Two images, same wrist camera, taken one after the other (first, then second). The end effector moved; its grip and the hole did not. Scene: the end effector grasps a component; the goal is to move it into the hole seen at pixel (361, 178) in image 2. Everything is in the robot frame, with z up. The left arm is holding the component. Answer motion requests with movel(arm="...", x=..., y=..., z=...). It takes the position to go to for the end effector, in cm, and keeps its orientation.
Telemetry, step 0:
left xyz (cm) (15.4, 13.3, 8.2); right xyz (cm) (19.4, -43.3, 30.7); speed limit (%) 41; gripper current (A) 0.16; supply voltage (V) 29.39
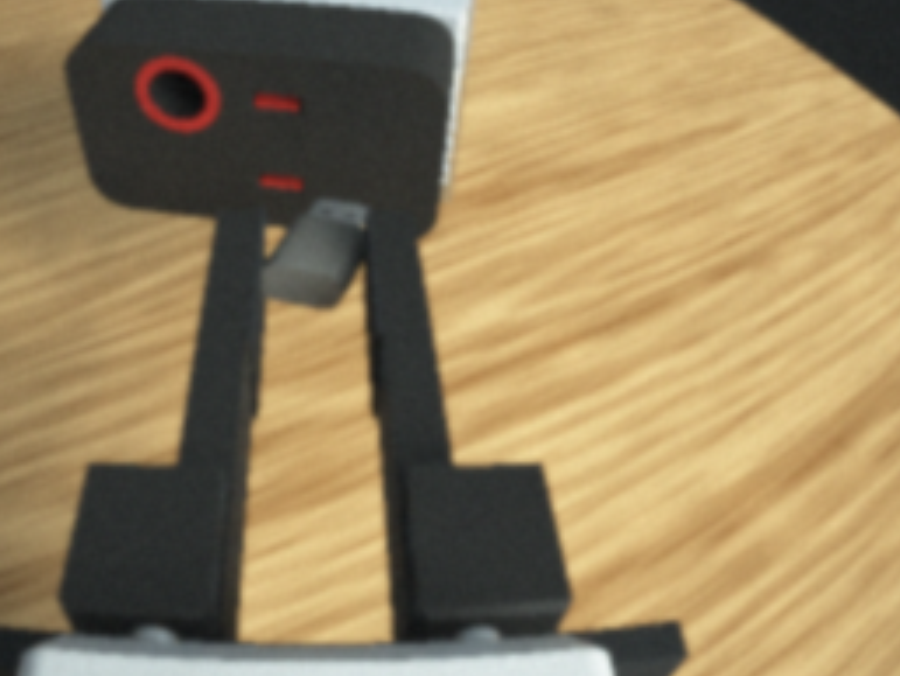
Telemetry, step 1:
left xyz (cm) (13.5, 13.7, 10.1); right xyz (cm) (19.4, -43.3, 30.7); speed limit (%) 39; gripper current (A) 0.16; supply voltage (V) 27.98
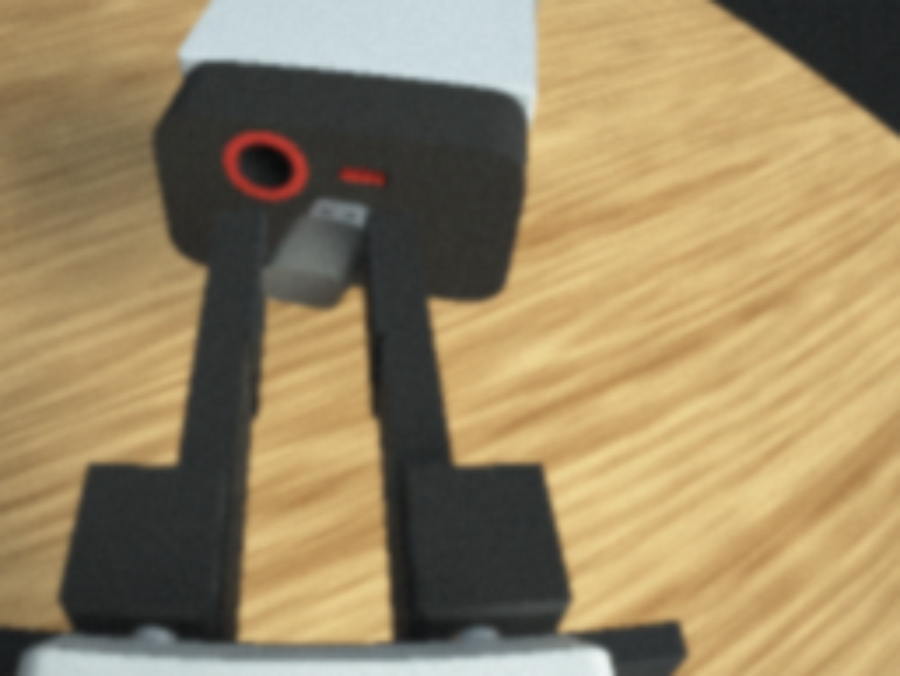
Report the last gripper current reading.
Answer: 0.16 A
